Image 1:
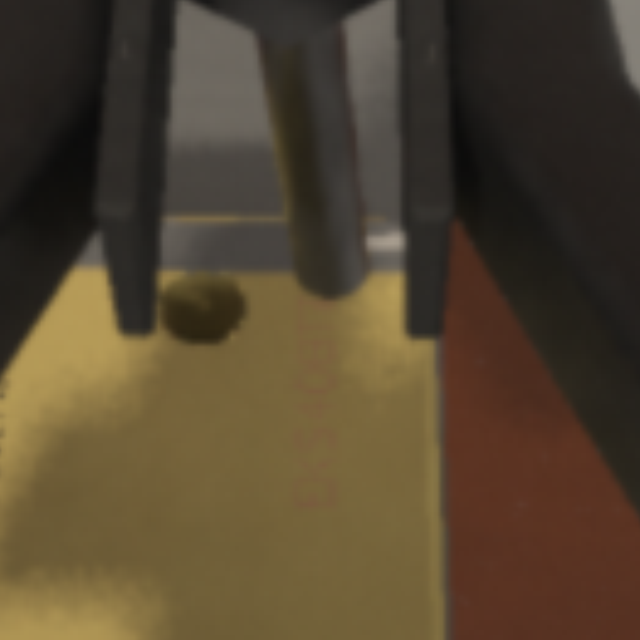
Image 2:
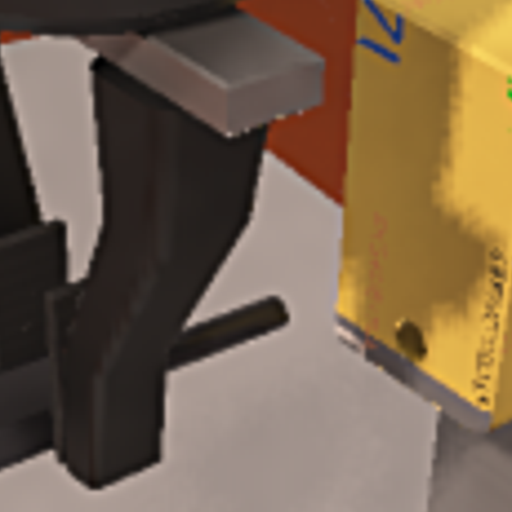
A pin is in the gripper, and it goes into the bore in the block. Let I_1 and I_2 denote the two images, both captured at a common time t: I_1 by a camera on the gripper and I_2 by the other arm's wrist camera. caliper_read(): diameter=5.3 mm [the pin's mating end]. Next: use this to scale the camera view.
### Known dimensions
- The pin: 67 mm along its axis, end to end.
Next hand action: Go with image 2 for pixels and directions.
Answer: Tilt the pin's tail end 5 degrees further from the camera, pivoting on its tip. Shift the pin 0.0127 m toward the bottom of the picture and 0.0029 m nearer to the camera. Then guide it straight in.
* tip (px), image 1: (331, 267)
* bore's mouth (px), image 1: (201, 306)
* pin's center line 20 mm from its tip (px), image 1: (314, 135)
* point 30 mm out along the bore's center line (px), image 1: (181, 107)
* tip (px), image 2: (276, 311)
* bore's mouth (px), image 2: (410, 342)
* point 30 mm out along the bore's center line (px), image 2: (271, 404)
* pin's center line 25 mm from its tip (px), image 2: (157, 357)
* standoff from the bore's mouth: 0.0202 m
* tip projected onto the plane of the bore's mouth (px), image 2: (370, 273)
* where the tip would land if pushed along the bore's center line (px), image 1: (332, 387)
